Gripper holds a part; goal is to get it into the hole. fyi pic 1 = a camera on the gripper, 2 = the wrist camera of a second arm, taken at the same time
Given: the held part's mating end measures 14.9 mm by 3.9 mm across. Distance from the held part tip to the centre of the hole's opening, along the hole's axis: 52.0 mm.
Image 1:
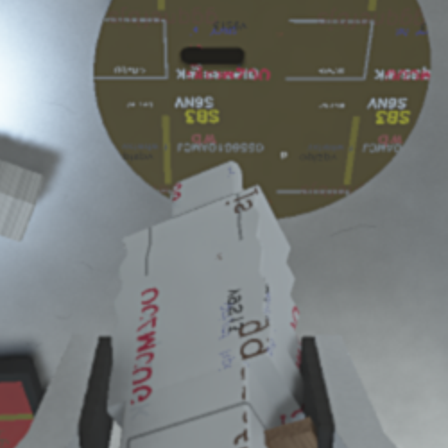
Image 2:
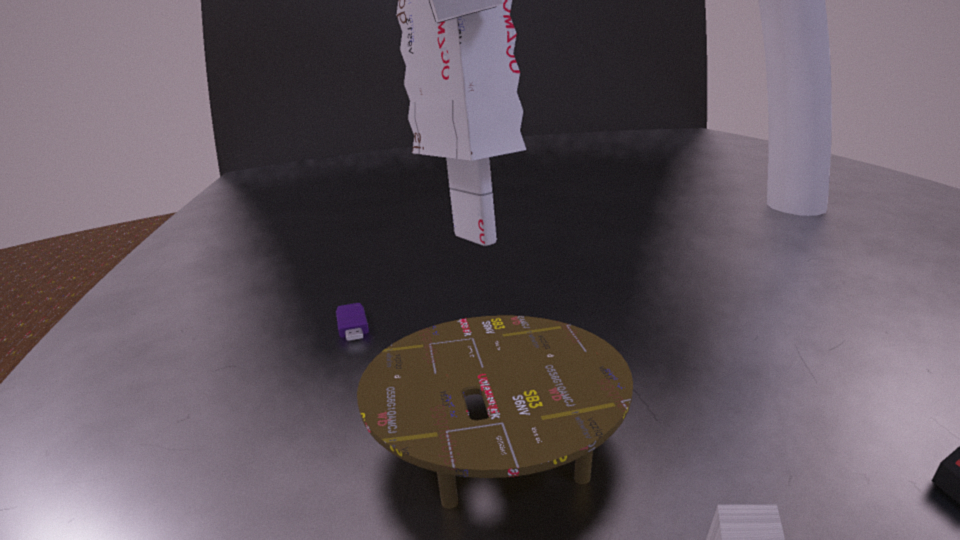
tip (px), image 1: (207, 179)
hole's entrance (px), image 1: (212, 58)
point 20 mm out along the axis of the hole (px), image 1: (212, 95)
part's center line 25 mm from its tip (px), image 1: (206, 250)
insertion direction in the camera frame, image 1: [-0.01, -0.64, 0.77]
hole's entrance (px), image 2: (476, 402)
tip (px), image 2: (475, 238)
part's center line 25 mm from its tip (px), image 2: (465, 143)
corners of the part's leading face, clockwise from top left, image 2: (454, 235), (465, 231), (497, 242), (485, 246)
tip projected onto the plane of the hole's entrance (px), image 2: (485, 403)
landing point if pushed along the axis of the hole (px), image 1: (207, 68)
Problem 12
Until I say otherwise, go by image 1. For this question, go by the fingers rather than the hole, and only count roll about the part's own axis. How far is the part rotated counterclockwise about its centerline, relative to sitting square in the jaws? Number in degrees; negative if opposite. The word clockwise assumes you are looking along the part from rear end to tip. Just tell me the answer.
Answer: 25
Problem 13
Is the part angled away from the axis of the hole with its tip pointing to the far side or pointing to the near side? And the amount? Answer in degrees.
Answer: far side, 2°
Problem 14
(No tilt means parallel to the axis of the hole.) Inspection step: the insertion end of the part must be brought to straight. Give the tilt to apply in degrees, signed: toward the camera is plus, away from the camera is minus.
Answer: 2°
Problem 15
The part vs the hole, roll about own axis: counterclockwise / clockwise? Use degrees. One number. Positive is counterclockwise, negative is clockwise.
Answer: 25
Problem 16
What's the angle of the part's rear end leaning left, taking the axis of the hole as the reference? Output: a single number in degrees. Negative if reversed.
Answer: 0
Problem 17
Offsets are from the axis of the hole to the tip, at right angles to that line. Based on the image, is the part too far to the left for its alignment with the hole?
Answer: Yes
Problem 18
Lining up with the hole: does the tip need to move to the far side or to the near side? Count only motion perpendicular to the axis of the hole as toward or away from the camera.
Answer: near side
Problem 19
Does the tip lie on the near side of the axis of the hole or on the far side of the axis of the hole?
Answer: far side
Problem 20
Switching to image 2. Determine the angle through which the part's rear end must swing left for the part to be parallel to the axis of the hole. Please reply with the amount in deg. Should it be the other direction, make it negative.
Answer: -2
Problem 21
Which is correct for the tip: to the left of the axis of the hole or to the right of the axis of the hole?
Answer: right
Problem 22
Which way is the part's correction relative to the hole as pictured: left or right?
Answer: Left
